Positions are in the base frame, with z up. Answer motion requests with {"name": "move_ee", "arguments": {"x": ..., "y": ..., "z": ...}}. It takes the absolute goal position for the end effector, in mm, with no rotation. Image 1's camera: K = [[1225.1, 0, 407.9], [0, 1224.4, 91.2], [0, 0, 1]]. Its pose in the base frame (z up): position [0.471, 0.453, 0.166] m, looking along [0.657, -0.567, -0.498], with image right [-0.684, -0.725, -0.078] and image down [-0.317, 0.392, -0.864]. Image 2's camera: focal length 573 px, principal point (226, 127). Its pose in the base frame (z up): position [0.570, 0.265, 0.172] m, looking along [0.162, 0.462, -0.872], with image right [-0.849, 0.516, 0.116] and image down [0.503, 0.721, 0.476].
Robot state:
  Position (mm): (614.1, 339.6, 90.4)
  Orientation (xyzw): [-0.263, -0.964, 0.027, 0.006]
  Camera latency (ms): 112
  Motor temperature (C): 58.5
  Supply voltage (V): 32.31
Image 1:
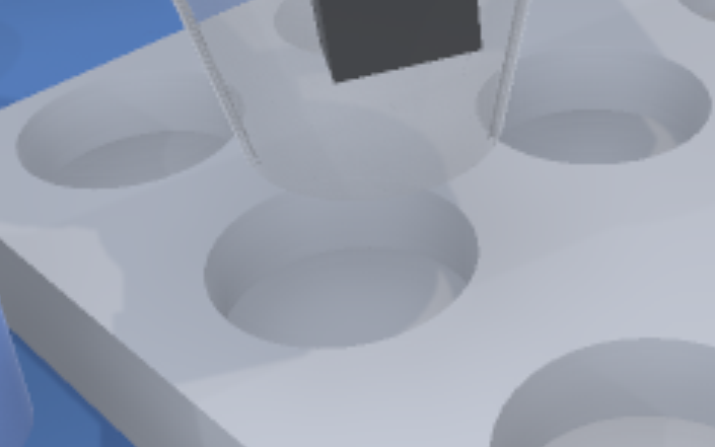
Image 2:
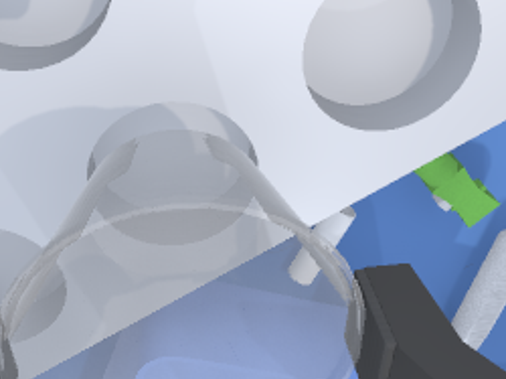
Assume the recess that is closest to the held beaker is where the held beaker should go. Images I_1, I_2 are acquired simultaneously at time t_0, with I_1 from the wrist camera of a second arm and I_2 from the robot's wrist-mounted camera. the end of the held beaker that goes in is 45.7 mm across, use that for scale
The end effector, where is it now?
(614.1, 339.6, 90.4)

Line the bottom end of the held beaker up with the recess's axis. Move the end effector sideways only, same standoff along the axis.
{"name": "move_ee", "arguments": {"x": 618.4, "y": 346.7, "z": 90.4}}
